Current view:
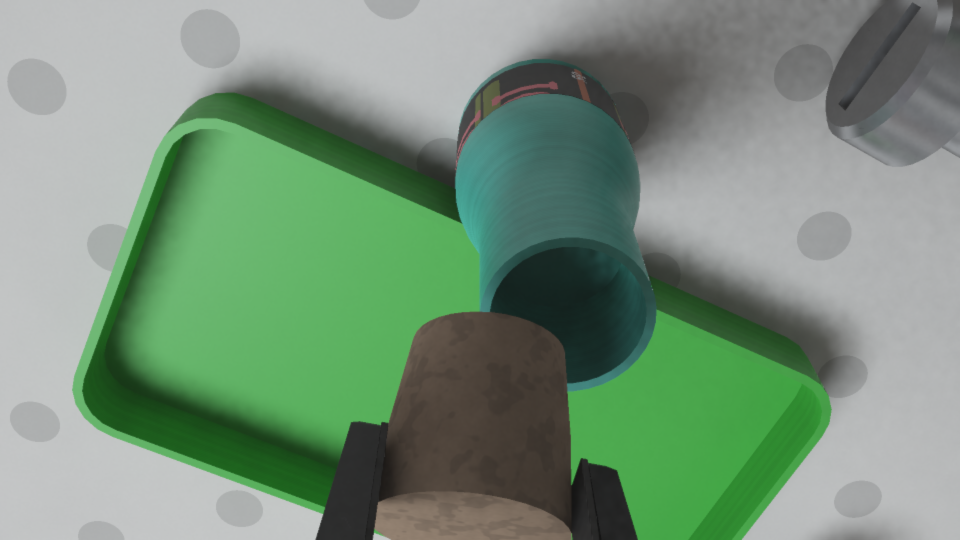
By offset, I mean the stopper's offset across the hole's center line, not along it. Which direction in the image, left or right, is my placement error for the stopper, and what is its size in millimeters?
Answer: Left, 13.1 mm

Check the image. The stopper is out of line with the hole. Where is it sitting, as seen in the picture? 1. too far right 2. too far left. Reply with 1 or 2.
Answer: 2

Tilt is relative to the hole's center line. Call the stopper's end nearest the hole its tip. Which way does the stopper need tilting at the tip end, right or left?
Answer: Left

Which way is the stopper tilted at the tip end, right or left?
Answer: Right

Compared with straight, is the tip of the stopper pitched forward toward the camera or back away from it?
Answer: The tip is pitched forward toward the camera.

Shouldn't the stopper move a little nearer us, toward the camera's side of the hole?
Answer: No
